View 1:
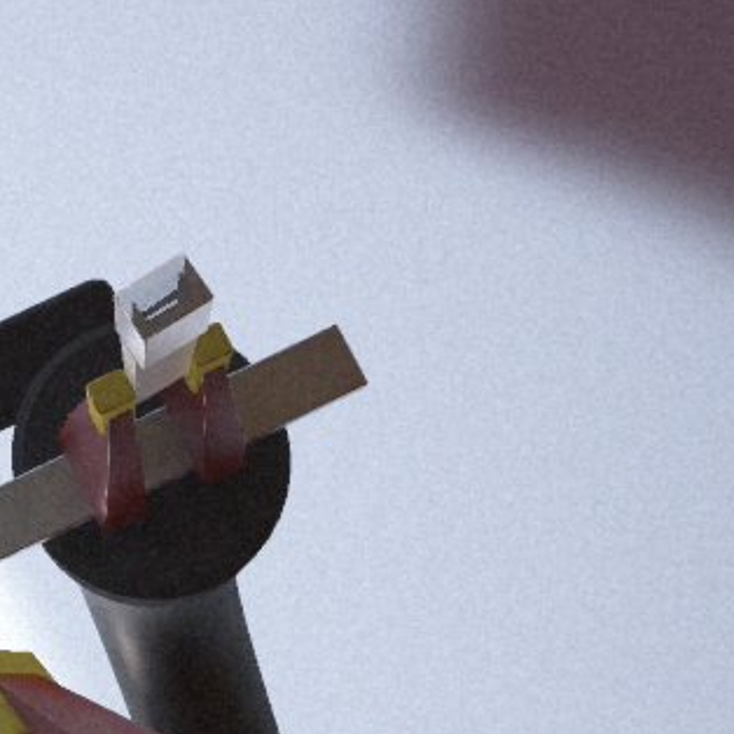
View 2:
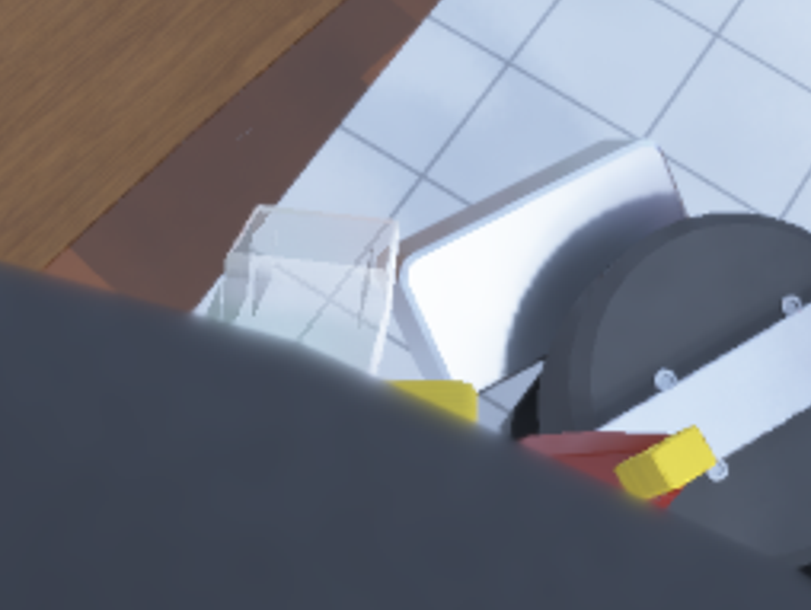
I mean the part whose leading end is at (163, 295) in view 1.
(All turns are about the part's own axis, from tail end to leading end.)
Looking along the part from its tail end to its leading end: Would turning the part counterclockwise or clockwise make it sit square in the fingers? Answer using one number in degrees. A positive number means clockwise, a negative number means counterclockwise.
-6
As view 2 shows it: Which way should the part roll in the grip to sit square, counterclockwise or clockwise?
counterclockwise
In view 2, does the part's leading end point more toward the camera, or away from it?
away
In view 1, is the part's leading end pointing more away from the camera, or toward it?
toward
